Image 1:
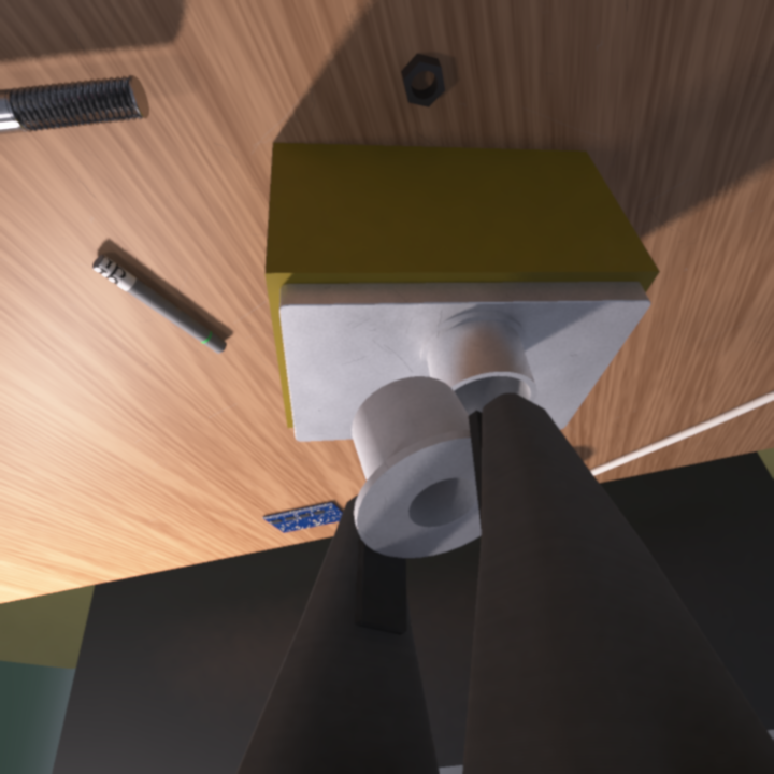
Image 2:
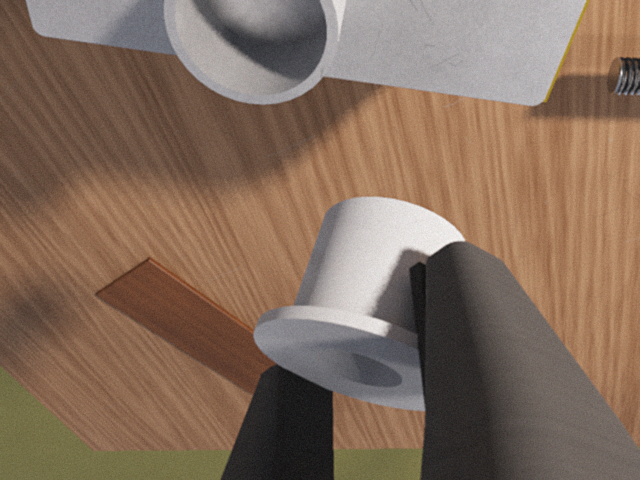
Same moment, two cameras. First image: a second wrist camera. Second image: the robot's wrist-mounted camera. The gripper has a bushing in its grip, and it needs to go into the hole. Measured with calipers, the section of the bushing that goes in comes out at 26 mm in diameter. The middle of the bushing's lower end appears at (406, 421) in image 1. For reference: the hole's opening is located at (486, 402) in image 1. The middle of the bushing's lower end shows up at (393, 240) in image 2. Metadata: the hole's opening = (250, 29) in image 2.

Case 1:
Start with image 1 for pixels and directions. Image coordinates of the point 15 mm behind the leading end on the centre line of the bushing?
(427, 468)

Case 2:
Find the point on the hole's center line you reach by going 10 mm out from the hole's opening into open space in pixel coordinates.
(493, 430)

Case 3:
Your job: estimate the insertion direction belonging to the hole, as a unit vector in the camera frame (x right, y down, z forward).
[-0.10, -0.81, 0.58]

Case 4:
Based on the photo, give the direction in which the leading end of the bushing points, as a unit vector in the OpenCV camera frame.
[-0.27, -0.61, 0.75]

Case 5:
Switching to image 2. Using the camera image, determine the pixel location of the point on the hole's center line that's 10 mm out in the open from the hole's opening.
(238, 58)

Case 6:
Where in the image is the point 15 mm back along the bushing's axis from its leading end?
(372, 316)

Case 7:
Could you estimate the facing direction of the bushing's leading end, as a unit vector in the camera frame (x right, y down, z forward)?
[0.30, -0.83, 0.47]

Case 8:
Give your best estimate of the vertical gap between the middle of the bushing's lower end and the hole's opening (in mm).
20.9

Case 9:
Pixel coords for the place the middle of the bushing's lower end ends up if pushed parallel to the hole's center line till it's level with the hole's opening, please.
(396, 165)

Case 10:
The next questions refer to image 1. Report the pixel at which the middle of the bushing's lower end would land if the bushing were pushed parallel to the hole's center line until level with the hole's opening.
(396, 351)

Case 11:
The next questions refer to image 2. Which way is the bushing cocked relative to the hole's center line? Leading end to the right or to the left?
right

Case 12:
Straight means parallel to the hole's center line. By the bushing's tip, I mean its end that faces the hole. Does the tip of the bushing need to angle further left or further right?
Further left

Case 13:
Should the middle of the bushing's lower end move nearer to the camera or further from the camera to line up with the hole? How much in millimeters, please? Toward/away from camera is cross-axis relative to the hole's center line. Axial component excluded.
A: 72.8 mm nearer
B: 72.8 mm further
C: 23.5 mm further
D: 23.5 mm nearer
D

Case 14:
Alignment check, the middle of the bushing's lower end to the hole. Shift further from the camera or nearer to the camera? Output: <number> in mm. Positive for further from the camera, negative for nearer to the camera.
-23.5

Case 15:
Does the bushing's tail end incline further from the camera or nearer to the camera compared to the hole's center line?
further

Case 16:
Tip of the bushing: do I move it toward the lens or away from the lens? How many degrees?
Away from the lens, 16°

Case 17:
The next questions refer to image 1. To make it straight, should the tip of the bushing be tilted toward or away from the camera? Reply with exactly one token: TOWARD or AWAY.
TOWARD

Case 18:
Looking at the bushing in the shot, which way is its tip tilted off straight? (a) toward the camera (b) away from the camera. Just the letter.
b

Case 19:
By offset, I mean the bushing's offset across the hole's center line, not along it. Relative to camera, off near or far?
Near

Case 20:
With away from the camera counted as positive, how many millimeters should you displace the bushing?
32.7 mm

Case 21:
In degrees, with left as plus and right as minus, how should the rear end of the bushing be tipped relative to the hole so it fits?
+13°
